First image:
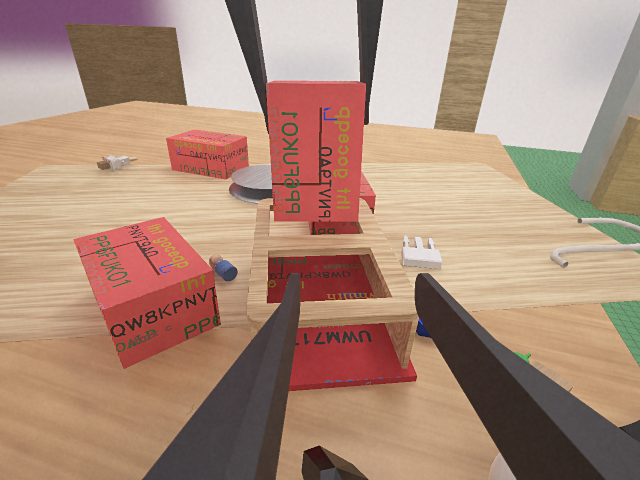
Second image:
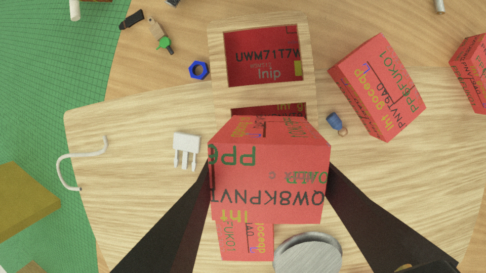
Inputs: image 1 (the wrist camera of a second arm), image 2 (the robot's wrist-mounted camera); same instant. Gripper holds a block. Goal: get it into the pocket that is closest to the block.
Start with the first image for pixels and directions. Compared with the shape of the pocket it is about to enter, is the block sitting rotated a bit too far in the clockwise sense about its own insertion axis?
Yes
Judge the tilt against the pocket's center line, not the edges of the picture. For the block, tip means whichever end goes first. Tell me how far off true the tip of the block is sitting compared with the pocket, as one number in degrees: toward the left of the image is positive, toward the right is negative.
-2°
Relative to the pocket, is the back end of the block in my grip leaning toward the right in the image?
No
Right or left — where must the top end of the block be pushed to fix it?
It must be pushed to the right.
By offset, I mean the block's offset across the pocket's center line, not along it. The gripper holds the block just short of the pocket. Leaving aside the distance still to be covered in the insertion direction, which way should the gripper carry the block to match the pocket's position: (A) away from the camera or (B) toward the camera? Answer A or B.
B
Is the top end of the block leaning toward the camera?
No
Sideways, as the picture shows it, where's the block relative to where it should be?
Too far right
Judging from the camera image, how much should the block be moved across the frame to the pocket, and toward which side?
2.0 mm toward the left
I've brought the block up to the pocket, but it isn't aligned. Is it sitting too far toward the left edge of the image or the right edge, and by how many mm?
The right edge, 2.0 mm
